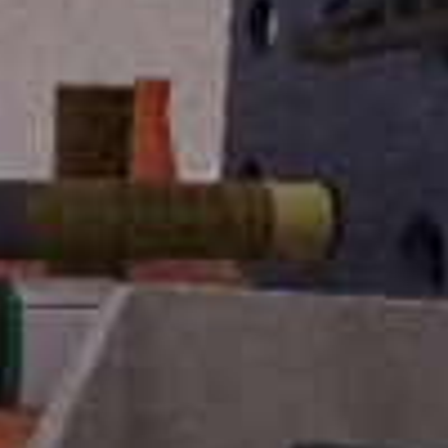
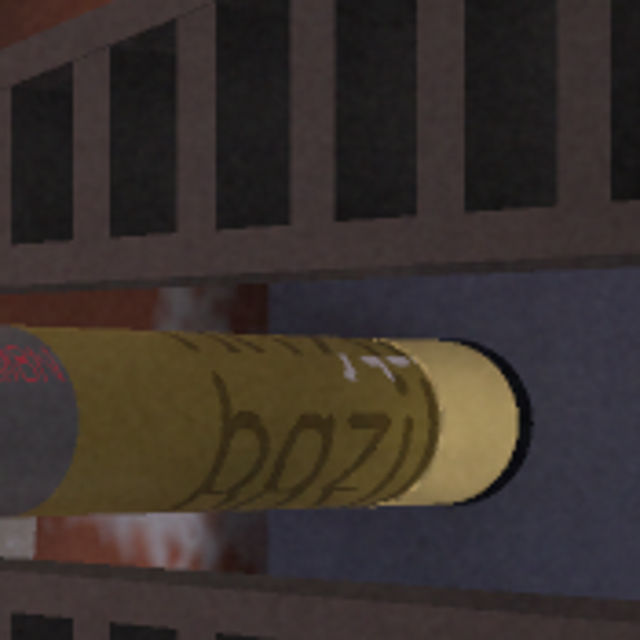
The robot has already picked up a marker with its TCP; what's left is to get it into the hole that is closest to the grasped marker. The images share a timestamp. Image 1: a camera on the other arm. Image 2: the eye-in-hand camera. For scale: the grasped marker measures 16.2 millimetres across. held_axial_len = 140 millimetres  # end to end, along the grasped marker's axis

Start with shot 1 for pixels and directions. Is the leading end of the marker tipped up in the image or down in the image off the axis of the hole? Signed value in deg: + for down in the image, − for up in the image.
0
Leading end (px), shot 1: [319, 221]
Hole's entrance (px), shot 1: [324, 221]
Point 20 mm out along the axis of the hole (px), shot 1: [238, 221]
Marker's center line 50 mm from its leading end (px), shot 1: [93, 220]
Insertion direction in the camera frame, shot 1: [0.94, 0.00, 0.33]
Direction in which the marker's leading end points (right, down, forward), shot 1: [0.95, 0.00, 0.32]
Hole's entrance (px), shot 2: [447, 422]
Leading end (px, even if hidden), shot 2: [441, 422]
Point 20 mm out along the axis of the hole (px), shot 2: [327, 423]
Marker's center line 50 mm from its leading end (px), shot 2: [116, 422]
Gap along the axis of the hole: 1.1 mm
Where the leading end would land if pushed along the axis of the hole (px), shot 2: [447, 422]
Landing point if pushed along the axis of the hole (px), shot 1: [324, 221]
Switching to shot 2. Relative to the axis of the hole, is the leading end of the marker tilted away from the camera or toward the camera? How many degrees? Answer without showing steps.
0 degrees
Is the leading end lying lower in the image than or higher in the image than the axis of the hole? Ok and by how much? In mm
0.0 mm
